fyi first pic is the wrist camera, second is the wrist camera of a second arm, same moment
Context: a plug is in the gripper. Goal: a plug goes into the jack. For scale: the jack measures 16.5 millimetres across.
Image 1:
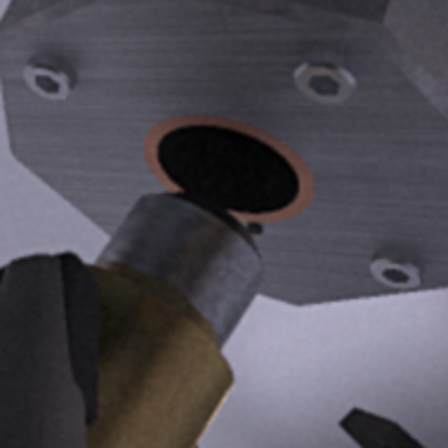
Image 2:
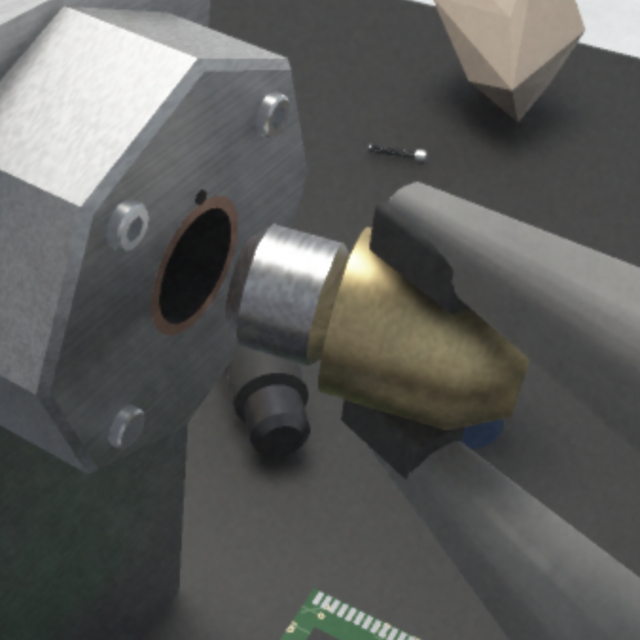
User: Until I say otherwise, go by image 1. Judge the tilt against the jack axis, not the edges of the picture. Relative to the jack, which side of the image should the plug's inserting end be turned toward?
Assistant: Left
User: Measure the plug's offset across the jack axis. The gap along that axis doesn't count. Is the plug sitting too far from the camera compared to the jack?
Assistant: Yes
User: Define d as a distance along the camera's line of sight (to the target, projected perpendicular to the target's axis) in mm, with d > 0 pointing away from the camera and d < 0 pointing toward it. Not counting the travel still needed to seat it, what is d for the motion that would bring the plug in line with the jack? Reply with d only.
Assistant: -0.9
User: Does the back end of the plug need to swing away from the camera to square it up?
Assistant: No
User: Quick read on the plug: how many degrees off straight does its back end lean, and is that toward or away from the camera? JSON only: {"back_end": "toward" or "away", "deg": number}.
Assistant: {"back_end": "away", "deg": 6}
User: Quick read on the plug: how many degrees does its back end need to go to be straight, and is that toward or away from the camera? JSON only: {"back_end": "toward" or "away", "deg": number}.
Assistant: {"back_end": "toward", "deg": 6}
